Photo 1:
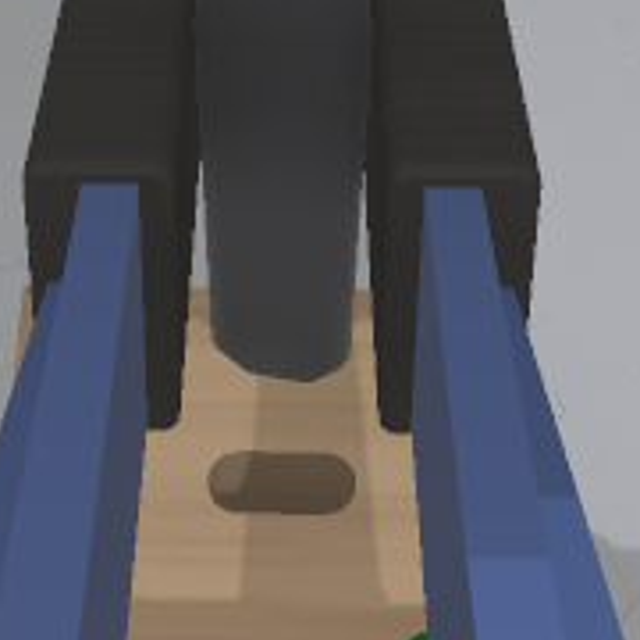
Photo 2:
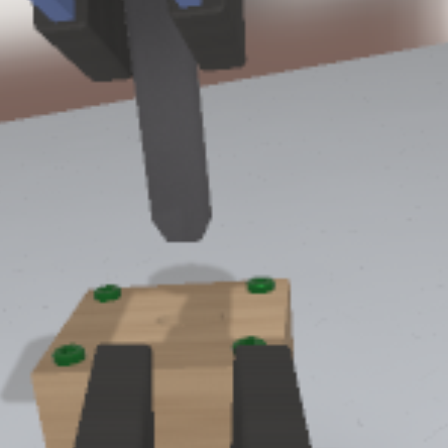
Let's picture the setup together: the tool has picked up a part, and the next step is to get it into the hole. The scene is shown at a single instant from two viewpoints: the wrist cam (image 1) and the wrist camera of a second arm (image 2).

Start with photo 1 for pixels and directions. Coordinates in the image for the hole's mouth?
(281, 482)
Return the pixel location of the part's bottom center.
(280, 364)
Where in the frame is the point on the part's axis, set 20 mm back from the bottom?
(281, 235)
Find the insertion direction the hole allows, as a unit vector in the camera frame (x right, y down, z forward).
[0.01, 0.63, 0.78]
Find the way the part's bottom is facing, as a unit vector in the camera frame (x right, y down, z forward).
[0.01, 0.63, 0.77]
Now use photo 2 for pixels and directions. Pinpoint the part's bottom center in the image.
(184, 239)
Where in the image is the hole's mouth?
(190, 318)
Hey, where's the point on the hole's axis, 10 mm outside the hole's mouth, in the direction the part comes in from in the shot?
(184, 267)
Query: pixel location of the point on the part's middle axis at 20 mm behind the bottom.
(171, 128)
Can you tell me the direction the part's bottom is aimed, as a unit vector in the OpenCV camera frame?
[0.11, 0.89, 0.44]
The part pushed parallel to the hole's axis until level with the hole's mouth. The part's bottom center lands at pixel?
(191, 310)
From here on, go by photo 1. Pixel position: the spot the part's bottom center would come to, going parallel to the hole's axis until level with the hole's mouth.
(279, 440)
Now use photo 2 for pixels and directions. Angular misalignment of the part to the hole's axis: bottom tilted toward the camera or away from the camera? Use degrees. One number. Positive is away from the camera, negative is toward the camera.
0
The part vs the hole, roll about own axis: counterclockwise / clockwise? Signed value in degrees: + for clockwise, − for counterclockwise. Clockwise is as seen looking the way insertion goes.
+10
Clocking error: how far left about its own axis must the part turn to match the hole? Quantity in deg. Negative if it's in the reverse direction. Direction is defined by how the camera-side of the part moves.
-10
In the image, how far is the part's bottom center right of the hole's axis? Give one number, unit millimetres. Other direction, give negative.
+0.5
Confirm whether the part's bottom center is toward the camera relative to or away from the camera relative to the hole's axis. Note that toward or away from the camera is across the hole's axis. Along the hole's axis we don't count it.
Away
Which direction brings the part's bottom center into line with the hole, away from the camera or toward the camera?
Toward
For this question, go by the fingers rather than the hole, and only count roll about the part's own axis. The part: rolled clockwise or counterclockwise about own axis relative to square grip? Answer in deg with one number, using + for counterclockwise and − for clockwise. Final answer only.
-10
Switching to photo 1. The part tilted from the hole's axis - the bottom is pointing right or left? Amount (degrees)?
0°
